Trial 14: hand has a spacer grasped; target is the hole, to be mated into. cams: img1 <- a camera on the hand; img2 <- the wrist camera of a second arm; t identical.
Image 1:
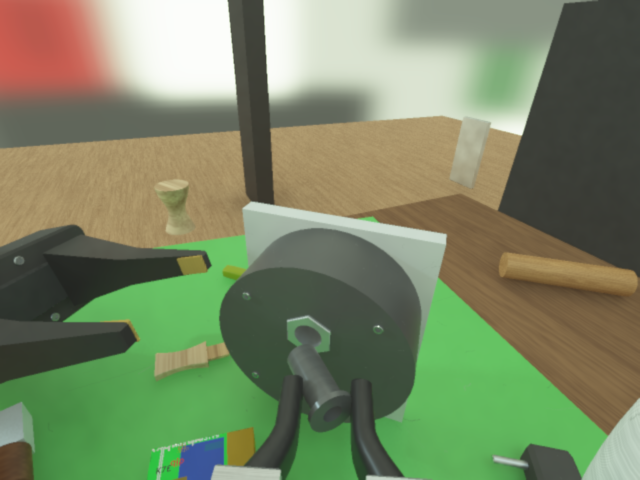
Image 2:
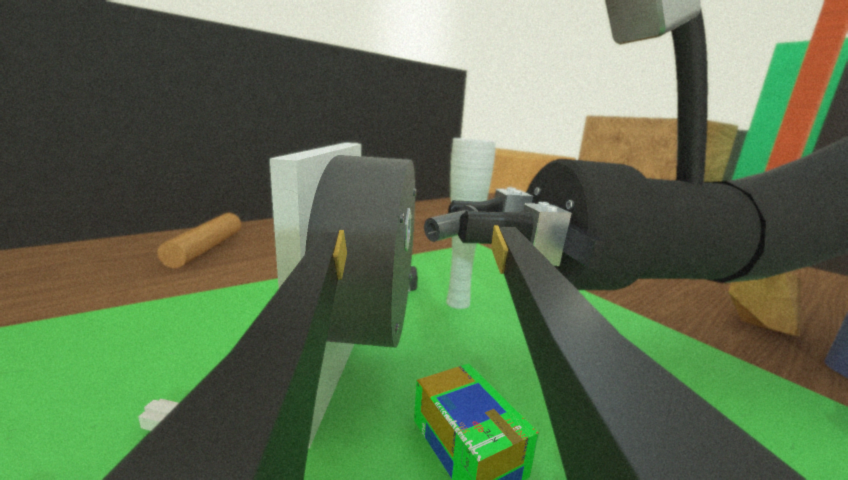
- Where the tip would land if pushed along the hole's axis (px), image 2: [409, 228]
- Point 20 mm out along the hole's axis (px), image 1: [289, 373]
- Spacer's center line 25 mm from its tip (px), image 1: [329, 407]
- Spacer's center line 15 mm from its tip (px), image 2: [453, 224]
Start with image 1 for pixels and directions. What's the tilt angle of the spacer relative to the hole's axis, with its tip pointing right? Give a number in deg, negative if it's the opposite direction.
-40
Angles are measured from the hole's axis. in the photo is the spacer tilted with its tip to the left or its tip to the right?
left
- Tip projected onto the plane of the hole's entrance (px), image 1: [311, 336]
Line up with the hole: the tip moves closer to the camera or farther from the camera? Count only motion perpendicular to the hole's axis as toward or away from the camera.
Farther
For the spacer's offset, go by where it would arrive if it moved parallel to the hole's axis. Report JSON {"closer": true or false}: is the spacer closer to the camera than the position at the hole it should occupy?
{"closer": true}
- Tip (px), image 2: [431, 229]
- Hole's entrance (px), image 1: [307, 336]
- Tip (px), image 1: [301, 356]
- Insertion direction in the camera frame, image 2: [-1.00, -0.08, 0.04]
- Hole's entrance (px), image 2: [408, 230]
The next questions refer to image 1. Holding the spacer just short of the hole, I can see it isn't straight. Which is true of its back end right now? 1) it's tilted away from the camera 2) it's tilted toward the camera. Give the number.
2
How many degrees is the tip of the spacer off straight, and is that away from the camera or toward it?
20°, away from the camera
